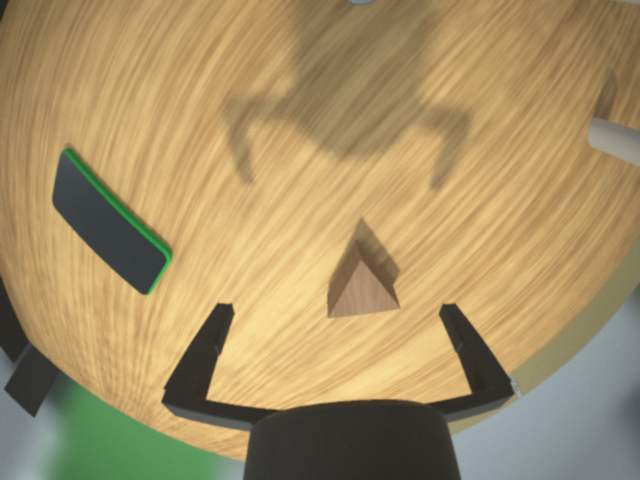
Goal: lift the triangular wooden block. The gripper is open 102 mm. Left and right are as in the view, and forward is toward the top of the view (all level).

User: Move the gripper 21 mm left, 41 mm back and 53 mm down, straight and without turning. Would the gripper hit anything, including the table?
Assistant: Yes.

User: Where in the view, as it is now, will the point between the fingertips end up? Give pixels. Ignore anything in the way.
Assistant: [304, 298]

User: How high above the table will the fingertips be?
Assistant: 12 mm

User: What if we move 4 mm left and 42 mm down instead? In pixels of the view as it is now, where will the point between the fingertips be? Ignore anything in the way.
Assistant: [329, 261]

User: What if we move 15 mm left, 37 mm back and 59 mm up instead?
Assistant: [306, 457]

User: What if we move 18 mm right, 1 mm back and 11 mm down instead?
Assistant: [374, 297]

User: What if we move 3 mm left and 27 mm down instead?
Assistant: [331, 277]
